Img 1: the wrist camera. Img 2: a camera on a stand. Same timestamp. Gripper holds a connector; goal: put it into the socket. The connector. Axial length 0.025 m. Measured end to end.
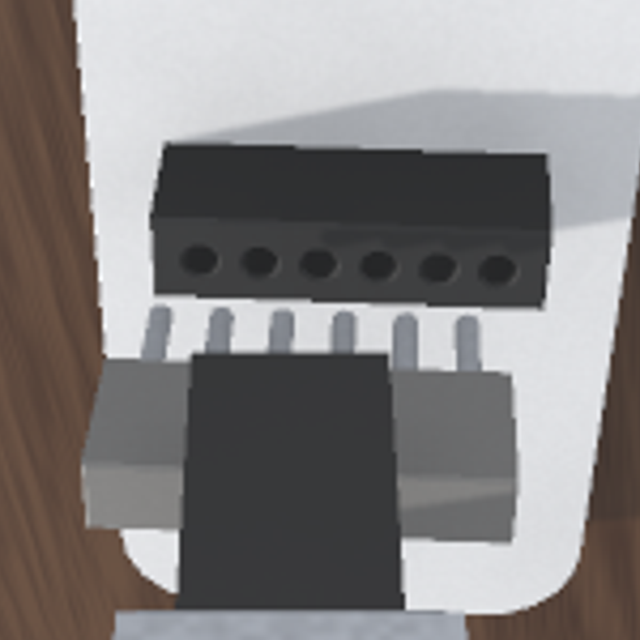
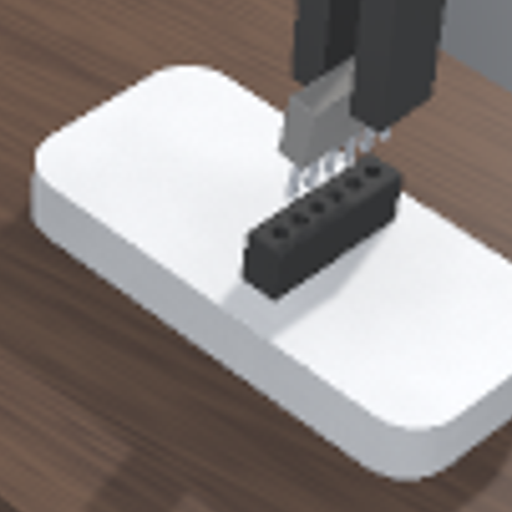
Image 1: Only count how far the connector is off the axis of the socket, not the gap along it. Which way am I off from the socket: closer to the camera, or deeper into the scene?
Deeper into the scene.
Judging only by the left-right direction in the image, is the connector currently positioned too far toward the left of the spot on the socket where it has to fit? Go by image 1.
Yes
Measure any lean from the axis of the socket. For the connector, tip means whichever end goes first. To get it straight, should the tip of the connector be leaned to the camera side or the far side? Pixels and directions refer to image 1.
Lean it 5.0° to the camera side.
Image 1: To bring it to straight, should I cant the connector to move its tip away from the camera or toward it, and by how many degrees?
Tip toward the camera, 5.0°
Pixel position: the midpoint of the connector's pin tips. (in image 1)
x=313, y=319
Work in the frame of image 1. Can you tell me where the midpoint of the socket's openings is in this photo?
x=349, y=266
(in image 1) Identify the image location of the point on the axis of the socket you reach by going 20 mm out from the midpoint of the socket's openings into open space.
x=339, y=422
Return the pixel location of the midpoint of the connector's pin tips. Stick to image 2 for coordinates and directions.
x=337, y=166
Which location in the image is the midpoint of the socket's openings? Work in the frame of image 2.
x=326, y=201
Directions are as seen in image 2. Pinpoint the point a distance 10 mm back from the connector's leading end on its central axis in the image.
x=347, y=126
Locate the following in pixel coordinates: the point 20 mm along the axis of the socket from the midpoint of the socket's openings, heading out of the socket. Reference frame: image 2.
x=339, y=117
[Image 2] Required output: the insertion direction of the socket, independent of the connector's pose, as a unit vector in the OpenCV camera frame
[-0.05, 0.73, 0.69]
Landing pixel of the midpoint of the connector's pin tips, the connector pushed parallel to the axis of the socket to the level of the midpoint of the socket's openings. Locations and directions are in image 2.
x=333, y=192
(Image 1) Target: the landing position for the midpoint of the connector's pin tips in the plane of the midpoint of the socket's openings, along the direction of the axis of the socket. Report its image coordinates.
x=317, y=272
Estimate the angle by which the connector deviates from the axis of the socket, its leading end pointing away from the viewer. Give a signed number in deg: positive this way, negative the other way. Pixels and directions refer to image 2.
3.2
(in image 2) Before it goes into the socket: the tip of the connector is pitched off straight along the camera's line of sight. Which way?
Away from the lens
